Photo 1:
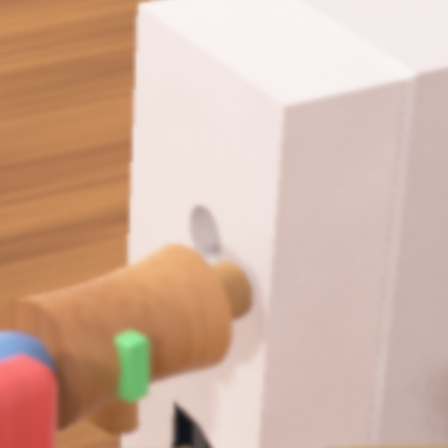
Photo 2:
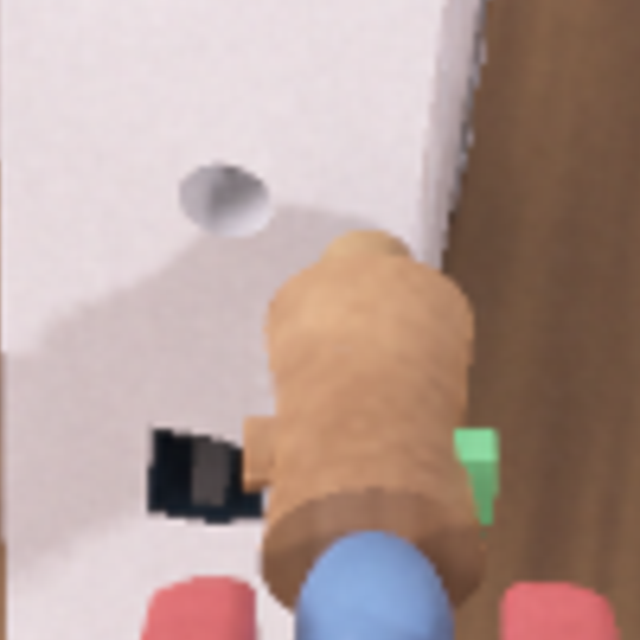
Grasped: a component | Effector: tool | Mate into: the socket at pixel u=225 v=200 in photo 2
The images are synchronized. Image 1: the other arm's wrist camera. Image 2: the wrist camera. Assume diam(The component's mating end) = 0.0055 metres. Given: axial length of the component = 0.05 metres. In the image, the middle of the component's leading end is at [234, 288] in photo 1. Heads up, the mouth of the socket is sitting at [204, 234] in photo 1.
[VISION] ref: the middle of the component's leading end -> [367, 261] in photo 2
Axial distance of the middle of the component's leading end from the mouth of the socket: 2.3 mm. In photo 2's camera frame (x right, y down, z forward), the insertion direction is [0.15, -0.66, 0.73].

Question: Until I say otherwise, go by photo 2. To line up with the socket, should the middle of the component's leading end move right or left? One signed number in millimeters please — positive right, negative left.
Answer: -8.9

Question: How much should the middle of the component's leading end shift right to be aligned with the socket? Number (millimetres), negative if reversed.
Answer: -8.9

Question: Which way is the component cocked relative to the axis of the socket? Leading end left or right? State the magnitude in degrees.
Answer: 9° left

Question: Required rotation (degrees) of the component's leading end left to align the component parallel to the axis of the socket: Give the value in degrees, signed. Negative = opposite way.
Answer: -9
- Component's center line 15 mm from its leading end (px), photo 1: [105, 338]
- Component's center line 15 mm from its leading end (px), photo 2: [370, 456]
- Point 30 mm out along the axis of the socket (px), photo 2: [117, 598]
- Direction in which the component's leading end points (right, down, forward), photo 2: [0.00, -0.68, 0.73]
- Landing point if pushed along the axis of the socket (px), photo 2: [373, 234]
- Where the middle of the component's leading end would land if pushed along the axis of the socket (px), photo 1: [255, 282]

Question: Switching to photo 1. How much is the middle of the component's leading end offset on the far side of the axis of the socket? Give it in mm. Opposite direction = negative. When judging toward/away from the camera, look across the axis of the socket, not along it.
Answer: -6.9

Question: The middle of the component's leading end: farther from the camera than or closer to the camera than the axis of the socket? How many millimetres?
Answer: 6.9 mm closer
